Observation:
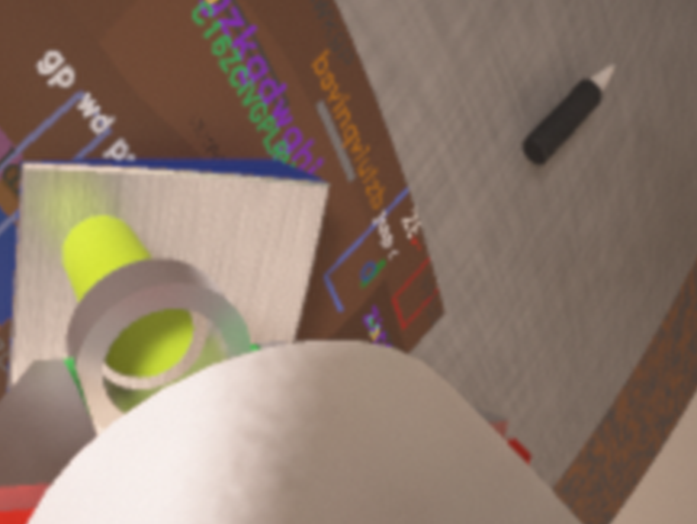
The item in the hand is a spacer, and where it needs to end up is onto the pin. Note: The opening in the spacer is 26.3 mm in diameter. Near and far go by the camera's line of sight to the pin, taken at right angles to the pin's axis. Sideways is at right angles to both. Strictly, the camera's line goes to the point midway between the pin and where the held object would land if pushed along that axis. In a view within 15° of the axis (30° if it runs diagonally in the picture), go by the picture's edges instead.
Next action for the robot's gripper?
It's lined up and straight, so push it straight on.
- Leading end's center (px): [149, 337]
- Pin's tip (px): [145, 335]
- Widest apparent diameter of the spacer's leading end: 169 px
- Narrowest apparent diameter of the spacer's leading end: 144 px
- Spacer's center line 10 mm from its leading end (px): [162, 360]
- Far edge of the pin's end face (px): [165, 371]
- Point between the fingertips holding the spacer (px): [161, 359]
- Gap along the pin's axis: 3.2 mm
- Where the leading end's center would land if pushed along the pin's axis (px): [146, 330]
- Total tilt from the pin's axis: 0°
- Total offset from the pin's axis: 1.2 mm
